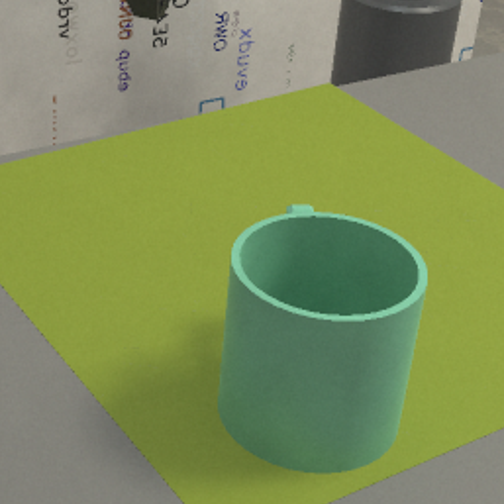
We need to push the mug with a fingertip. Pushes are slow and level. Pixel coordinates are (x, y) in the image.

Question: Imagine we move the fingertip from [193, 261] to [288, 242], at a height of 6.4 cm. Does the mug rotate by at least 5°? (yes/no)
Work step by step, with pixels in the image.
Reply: In the image, it goes mostly right.
The center of mass is at [313, 342]. Projected to the push's height, it's at [321, 285].
The push's line passes above the center of mass.
Pushing right, above the center of mass, turns it clockwise.
Answer: yes
